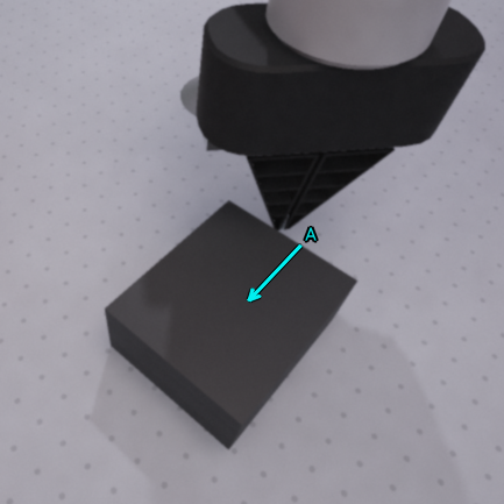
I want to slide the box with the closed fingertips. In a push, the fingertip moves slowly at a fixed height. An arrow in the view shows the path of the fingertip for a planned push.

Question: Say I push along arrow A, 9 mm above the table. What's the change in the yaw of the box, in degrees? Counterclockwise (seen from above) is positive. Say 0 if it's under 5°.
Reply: 0
